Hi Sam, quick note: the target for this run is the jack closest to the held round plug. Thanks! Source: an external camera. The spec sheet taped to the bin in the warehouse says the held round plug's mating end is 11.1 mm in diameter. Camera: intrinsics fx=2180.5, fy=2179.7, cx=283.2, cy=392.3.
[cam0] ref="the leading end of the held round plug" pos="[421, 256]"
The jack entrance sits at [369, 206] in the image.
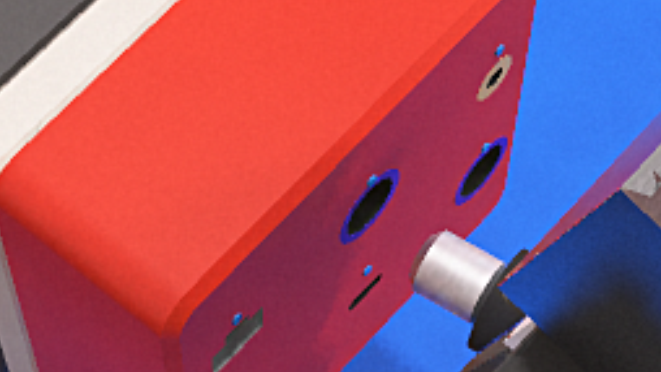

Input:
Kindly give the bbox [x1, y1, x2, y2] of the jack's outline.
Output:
[346, 177, 392, 235]
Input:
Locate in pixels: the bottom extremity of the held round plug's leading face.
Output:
[409, 277]
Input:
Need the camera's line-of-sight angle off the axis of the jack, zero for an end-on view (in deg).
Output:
73°
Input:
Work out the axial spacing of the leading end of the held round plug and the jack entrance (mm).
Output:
11.7 mm
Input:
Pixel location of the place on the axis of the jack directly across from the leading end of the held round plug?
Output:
[425, 248]
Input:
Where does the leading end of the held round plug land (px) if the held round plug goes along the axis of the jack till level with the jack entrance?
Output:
[365, 213]
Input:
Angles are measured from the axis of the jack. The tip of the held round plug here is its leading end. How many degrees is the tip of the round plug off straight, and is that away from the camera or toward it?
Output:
3°, toward the camera
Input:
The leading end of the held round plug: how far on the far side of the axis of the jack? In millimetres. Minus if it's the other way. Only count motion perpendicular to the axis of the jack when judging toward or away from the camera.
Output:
0.7
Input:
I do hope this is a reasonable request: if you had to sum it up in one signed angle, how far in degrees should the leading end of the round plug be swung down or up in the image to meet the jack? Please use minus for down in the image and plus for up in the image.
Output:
+8°
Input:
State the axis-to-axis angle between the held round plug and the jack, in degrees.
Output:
8°
